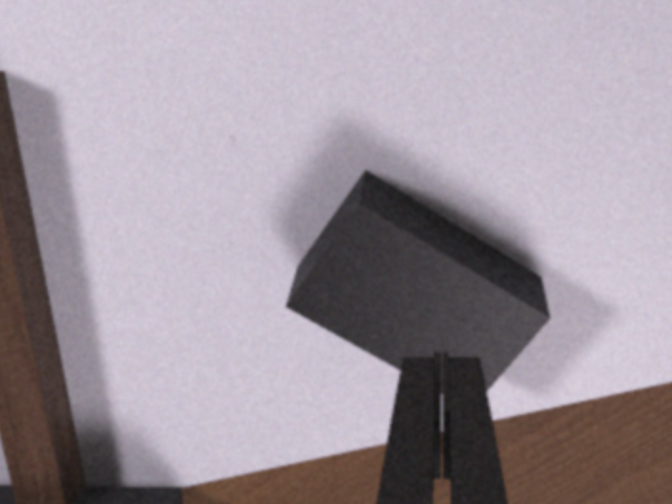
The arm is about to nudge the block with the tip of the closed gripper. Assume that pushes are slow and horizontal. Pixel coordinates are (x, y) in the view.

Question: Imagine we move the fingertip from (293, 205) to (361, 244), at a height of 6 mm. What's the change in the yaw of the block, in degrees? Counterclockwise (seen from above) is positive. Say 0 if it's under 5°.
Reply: 0
